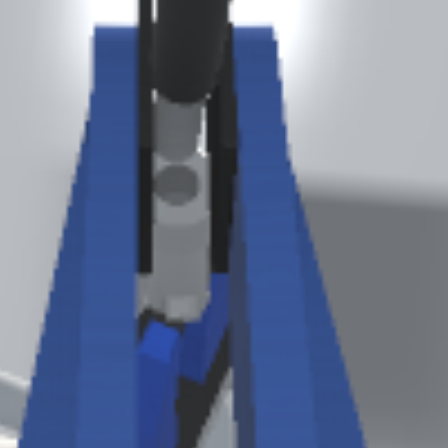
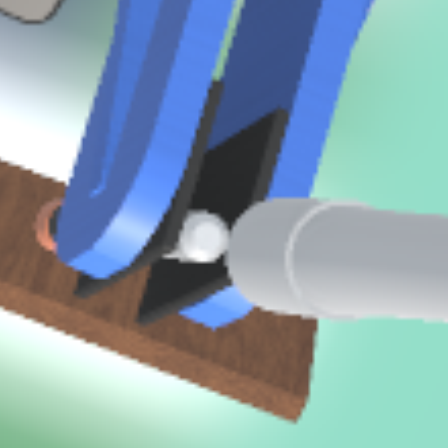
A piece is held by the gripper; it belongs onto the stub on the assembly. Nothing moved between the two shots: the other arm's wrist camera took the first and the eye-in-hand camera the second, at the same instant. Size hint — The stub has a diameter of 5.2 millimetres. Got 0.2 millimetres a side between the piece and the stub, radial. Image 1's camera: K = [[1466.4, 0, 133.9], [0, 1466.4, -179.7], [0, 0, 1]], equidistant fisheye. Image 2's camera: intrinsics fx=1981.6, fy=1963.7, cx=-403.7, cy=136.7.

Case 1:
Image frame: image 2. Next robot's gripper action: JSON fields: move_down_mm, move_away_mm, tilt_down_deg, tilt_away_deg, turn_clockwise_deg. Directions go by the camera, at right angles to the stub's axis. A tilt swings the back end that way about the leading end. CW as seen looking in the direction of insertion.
{"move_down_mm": -1.1, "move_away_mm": -0.6, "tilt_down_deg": 0, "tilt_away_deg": -3, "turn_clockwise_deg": 0}
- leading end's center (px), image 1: (176, 184)
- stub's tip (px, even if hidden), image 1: (175, 143)
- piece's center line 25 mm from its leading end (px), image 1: (177, 242)
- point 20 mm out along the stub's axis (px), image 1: (168, 196)
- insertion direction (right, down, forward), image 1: [0.02, -0.53, -0.85]
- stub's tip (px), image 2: (207, 237)
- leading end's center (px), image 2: (279, 255)
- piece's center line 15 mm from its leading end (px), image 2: (356, 261)
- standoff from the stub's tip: 1.78 cm
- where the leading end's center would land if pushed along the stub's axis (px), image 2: (212, 248)
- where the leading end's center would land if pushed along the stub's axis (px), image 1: (183, 136)
